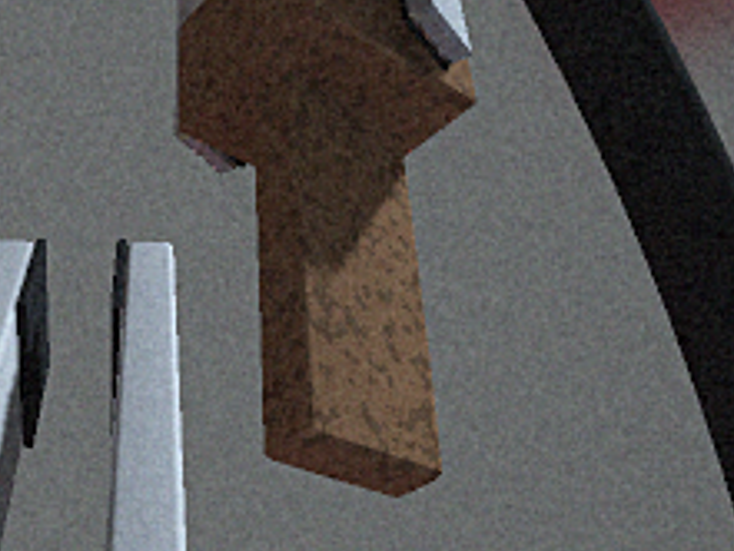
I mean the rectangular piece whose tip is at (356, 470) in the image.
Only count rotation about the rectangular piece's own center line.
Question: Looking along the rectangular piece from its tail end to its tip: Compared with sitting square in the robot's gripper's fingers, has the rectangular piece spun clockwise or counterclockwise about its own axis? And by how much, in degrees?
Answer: Clockwise, 16°
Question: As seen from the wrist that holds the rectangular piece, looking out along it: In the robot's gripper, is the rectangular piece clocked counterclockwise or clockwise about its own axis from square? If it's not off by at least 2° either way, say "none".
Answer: Clockwise
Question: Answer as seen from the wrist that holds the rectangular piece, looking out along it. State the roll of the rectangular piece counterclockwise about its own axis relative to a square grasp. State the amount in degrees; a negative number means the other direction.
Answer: -16
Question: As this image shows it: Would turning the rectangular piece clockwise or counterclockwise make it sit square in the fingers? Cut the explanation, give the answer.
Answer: Clockwise
